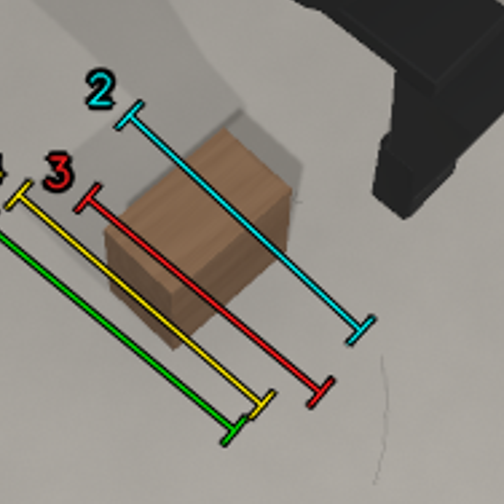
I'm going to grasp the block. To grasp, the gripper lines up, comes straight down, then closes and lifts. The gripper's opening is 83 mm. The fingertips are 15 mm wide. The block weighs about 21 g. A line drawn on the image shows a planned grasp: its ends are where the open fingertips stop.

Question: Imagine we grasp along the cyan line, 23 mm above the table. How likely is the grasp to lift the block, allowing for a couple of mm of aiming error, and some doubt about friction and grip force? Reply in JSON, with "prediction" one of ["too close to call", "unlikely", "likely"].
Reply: {"prediction": "likely"}
